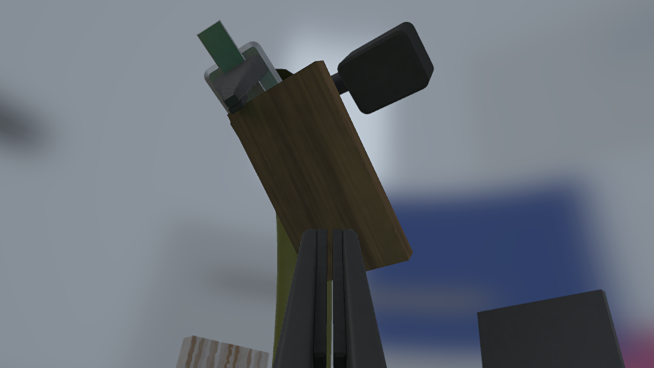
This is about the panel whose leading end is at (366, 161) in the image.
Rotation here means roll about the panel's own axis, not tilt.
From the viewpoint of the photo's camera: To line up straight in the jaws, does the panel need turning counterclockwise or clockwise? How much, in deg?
13.8° counterclockwise
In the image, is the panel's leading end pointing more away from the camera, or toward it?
Toward
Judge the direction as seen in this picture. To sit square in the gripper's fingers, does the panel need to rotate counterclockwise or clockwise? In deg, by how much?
13.8° counterclockwise
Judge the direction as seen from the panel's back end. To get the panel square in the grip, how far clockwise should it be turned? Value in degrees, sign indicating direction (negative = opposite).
13.8
